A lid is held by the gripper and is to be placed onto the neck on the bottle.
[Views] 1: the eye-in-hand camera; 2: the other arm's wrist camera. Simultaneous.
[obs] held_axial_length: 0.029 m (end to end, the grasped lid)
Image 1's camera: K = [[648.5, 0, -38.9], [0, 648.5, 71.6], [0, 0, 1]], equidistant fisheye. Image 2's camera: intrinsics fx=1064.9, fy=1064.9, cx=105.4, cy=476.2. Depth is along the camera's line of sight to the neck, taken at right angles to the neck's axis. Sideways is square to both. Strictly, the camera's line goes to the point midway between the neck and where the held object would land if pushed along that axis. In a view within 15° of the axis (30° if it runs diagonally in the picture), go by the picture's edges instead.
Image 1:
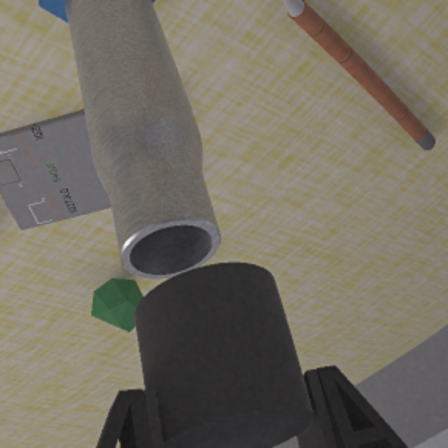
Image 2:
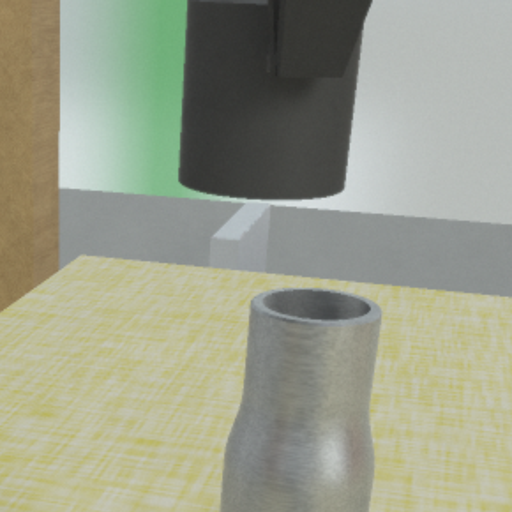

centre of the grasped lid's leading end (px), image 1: (205, 302)
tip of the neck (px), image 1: (171, 251)
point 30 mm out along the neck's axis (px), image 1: (195, 366)
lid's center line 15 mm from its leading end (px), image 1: (220, 369)
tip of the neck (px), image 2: (316, 304)
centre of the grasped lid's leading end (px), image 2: (260, 184)
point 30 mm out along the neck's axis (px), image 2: (334, 137)
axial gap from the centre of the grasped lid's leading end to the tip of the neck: 22 mm
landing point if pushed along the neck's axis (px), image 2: (250, 305)
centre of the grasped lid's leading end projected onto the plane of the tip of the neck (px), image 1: (184, 217)
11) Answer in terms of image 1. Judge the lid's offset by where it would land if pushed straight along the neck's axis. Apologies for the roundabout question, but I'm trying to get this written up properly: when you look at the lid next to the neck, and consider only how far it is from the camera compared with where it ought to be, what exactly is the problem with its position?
It's too close to the camera
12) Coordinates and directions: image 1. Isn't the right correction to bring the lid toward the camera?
No
